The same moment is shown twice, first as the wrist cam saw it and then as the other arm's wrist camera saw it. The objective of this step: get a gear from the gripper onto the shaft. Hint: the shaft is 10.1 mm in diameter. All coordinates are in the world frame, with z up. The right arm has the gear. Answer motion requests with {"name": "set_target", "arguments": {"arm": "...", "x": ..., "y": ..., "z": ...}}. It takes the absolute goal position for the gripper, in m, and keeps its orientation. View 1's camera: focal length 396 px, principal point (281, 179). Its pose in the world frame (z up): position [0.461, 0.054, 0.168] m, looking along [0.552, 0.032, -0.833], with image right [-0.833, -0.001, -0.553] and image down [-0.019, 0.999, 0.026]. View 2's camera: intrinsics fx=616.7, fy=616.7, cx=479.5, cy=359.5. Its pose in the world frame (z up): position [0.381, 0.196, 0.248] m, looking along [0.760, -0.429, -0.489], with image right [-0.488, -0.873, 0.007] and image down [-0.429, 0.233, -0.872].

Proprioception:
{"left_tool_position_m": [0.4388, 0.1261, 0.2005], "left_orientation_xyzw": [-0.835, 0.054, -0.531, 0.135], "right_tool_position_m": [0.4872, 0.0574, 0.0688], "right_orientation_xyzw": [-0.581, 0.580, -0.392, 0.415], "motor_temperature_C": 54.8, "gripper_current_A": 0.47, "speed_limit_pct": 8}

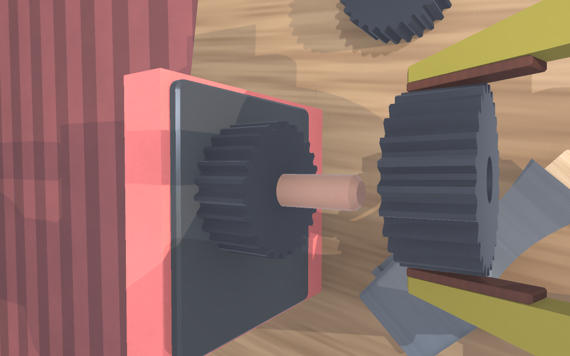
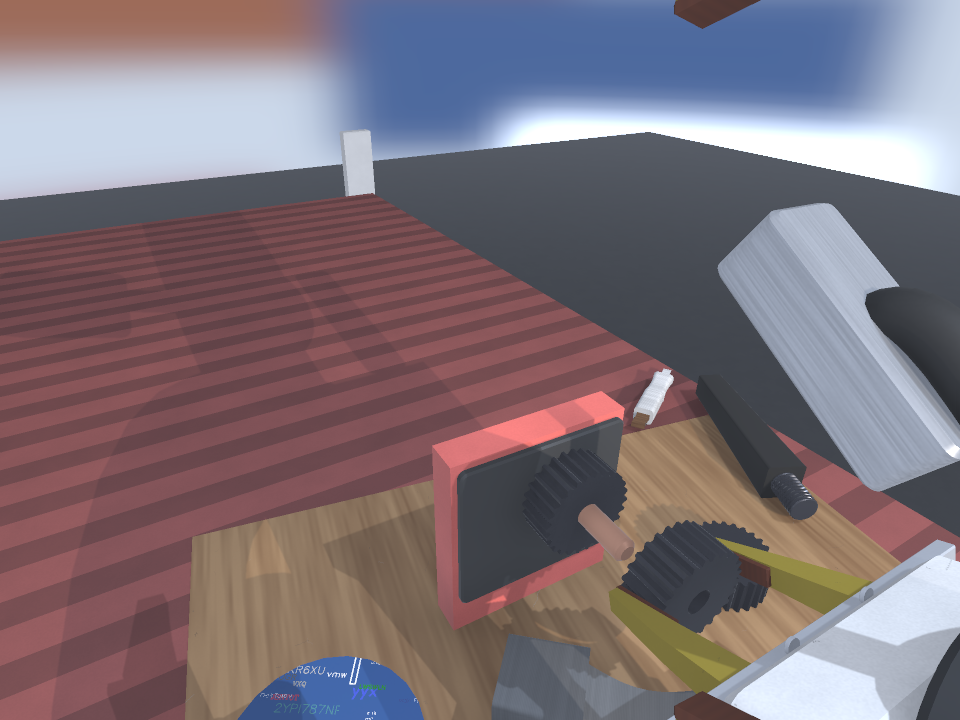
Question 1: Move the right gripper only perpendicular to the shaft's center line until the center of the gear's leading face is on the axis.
{"name": "set_target", "arguments": {"arm": "right", "x": 0.4872, "y": 0.0614, "z": 0.0654}}

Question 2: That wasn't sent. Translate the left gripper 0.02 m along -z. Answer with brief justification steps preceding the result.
Now at [0.4388, 0.1261, 0.2005]
Move by [0.0000, 0.0000, -0.0200]
x: 0.4388 + 0.0000 = 0.4388
y: 0.1261 + 0.0000 = 0.1261
z: 0.2005 - 0.0200 = 0.1805
Final answer: {"name": "set_target", "arguments": {"arm": "left", "x": 0.4388, "y": 0.1261, "z": 0.1805}}
